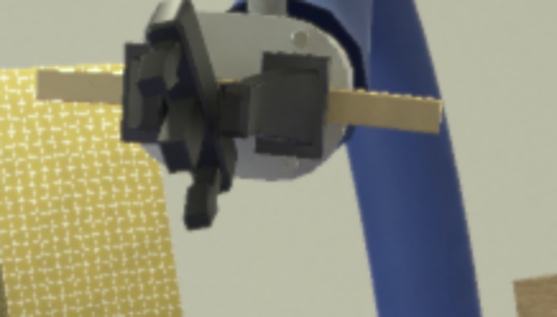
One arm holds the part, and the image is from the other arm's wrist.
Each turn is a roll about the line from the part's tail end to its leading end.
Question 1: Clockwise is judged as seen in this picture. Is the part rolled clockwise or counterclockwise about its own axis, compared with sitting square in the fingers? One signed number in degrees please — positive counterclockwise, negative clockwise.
15
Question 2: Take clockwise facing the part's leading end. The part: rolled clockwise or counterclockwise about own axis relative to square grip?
Counterclockwise
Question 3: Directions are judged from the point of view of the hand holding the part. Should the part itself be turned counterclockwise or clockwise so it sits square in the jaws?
Counterclockwise
